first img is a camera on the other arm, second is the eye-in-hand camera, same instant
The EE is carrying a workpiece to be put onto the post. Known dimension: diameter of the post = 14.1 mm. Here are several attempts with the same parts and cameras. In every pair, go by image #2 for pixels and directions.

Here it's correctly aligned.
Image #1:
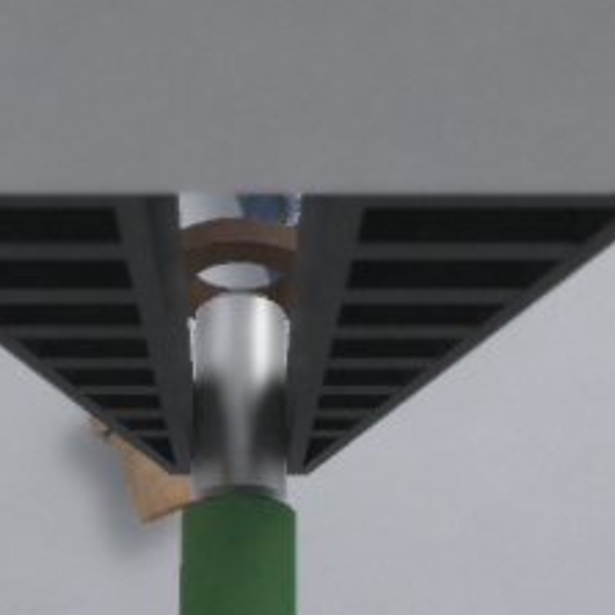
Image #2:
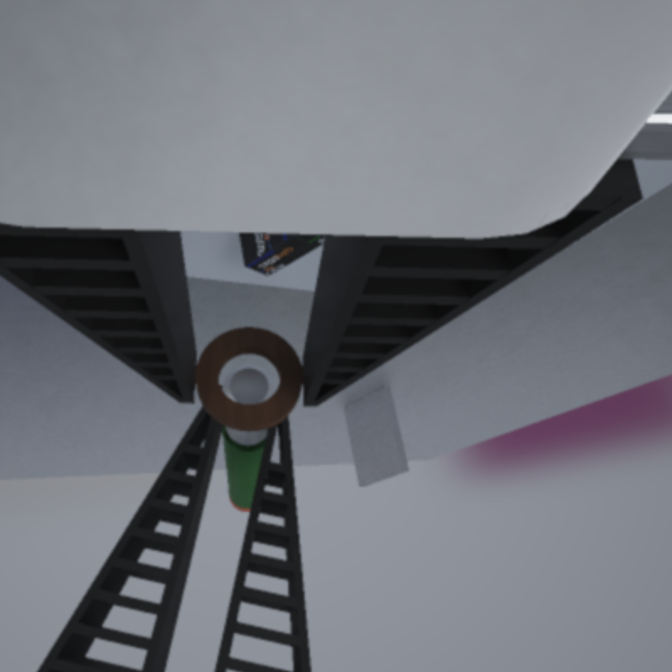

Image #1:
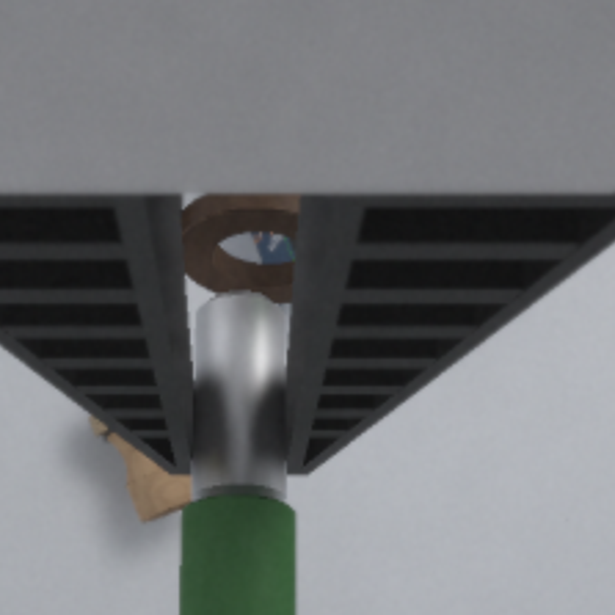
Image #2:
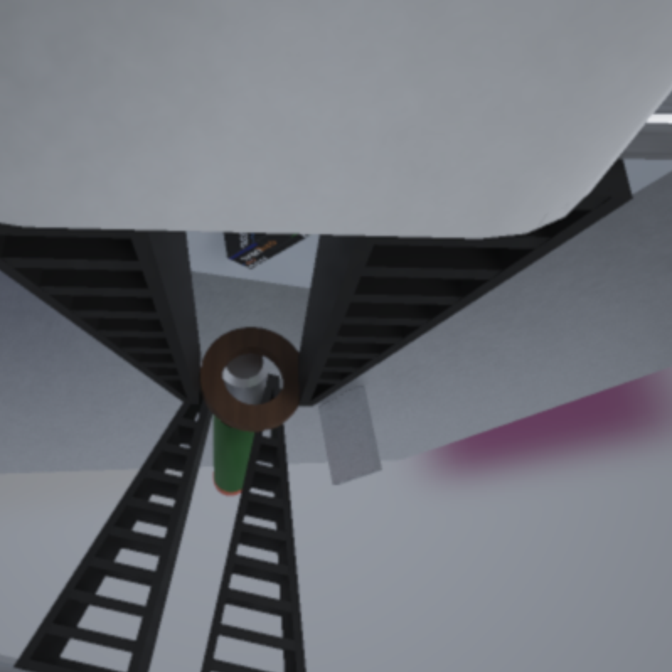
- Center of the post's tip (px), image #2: x=244, y=361
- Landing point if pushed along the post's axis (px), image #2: x=251, y=387

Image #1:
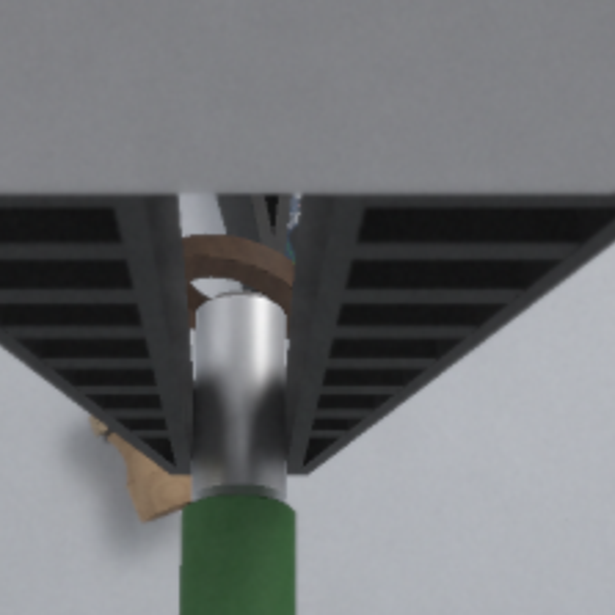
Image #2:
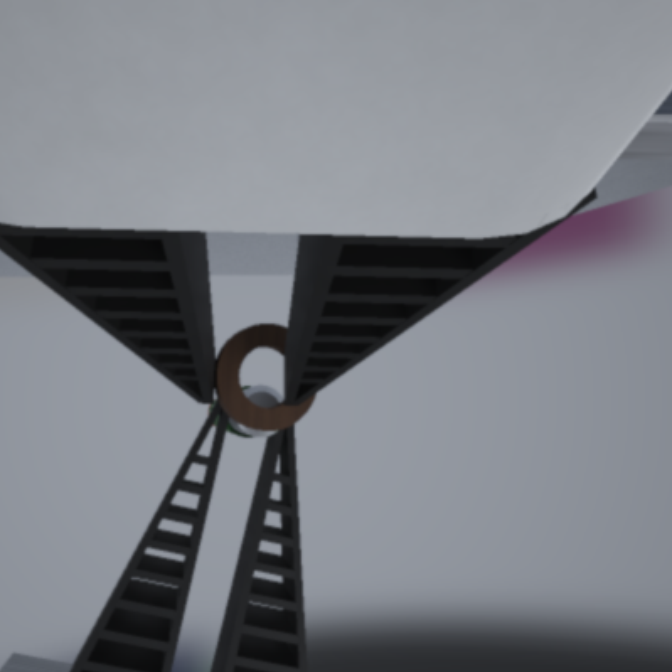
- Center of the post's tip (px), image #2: x=261, y=411
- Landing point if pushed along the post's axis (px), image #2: x=261, y=379
